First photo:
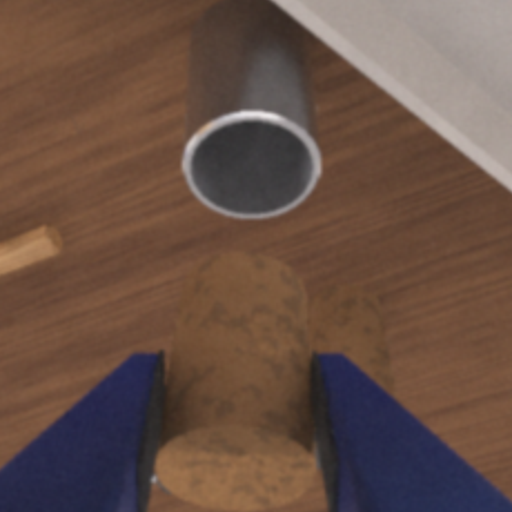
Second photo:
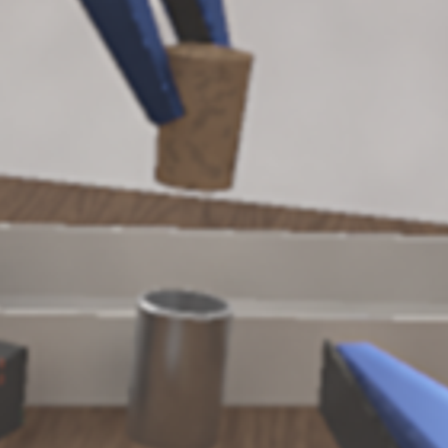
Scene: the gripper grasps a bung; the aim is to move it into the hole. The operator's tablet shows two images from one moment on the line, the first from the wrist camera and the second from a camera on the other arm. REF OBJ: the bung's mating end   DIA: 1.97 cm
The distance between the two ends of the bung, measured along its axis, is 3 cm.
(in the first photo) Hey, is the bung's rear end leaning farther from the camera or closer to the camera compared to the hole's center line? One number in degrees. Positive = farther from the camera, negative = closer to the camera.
1
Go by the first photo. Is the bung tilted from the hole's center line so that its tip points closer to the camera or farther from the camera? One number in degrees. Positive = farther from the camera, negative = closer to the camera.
-1
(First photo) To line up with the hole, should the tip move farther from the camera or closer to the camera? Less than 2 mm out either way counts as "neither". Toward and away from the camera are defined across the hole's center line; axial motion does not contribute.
neither
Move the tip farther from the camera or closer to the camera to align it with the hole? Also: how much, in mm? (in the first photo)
0.6 mm farther
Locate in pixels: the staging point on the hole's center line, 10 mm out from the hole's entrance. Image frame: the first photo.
(252, 211)
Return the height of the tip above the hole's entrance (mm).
28.7
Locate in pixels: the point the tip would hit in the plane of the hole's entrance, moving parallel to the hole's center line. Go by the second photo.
(180, 302)
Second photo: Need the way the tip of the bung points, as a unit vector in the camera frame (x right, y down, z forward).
[-0.07, 0.94, 0.33]
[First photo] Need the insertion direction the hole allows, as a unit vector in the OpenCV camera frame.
[-0.02, -0.76, 0.65]
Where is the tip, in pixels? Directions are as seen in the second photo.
(193, 182)
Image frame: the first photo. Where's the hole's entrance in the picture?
(251, 169)
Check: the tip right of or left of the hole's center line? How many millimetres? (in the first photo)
1.4 mm left
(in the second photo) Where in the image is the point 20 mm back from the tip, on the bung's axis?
(202, 96)
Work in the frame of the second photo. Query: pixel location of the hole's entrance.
(185, 301)
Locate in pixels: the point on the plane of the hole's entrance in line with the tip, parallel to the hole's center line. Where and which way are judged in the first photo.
(243, 167)
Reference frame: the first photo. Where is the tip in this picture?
(243, 295)
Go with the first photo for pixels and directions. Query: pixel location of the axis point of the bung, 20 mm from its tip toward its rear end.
(238, 406)
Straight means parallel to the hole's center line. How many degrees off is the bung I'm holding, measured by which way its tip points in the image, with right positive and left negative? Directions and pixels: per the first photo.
2°
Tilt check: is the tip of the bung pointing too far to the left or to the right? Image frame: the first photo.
right
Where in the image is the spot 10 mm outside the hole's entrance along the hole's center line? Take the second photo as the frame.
(190, 260)
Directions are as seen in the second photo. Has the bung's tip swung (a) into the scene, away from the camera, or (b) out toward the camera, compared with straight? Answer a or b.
a
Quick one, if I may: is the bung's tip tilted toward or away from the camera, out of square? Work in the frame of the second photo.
Away
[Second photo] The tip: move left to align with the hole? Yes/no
No
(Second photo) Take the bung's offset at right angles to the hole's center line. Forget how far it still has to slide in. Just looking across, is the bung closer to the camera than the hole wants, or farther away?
closer
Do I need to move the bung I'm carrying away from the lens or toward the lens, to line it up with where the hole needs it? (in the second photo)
I need to move it away from the lens.
